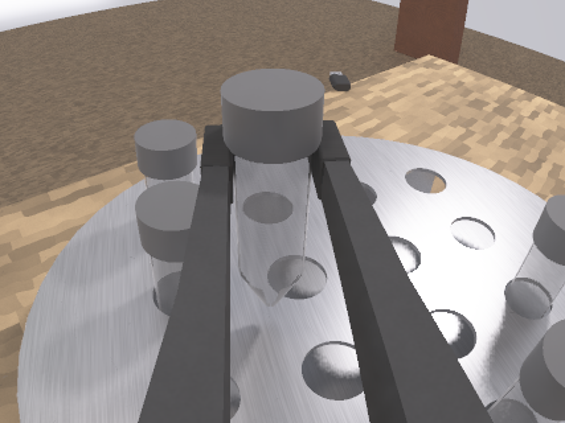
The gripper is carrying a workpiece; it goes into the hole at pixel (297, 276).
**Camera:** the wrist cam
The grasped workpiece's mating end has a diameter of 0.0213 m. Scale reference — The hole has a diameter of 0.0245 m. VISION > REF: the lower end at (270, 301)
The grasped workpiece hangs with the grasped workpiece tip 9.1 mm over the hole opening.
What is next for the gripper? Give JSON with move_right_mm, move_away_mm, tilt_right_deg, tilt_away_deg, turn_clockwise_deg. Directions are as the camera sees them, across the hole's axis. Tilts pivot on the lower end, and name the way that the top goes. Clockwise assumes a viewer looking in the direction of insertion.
{"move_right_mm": 8.8, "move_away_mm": 21.6, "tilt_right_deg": 3, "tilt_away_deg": 0, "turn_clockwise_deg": 0}
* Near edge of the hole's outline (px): (294, 299)
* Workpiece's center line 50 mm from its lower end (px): (272, 191)
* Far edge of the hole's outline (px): (299, 255)
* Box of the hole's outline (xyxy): [267, 255, 327, 299]
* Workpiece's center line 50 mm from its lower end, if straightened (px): (280, 191)
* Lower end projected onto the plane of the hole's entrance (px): (269, 315)
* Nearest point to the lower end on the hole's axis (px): (299, 261)
